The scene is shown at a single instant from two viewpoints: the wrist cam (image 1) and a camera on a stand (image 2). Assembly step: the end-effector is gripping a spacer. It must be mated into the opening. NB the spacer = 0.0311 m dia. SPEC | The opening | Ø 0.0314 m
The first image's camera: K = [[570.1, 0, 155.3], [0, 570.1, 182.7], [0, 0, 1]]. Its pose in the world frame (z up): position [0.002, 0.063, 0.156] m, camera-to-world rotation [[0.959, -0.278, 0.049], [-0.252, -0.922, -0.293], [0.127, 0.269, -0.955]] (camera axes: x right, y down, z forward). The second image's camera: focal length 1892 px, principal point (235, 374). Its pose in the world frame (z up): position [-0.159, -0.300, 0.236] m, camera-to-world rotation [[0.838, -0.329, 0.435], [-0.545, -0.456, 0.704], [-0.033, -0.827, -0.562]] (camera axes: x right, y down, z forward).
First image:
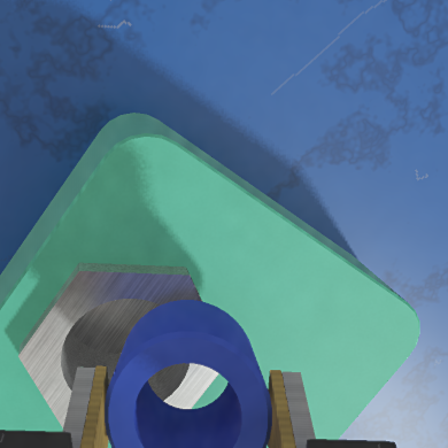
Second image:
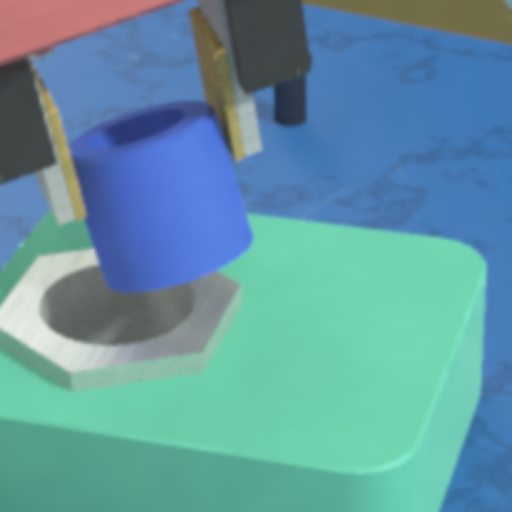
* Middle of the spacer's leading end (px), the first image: (187, 366)
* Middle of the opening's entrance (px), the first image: (126, 357)
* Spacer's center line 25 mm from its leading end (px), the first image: (187, 410)
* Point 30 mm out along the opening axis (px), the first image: (139, 446)
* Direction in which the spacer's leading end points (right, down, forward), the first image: [0.06, -0.01, 1.00]
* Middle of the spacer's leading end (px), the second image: (179, 258)
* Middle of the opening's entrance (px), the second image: (117, 302)
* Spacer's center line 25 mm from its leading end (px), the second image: (141, 141)
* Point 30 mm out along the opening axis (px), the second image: (106, 168)
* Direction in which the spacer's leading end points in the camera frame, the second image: [0.28, 0.88, 0.37]
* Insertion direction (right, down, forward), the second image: [0.03, 0.83, 0.56]
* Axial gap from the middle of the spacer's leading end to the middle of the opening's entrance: 6.7 mm
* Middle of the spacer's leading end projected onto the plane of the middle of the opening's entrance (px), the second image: (180, 287)
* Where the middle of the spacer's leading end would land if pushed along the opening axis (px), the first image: (182, 350)
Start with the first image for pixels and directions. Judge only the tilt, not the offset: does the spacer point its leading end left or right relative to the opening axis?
Right
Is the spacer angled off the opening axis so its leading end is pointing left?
No
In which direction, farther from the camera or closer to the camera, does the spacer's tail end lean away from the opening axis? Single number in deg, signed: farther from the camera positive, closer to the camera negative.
-17.0
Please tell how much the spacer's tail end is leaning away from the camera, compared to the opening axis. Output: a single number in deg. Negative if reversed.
-17.0
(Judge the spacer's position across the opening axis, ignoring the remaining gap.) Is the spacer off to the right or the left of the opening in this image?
The right
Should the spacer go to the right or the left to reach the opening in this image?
The left
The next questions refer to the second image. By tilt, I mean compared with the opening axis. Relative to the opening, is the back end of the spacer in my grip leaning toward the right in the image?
No
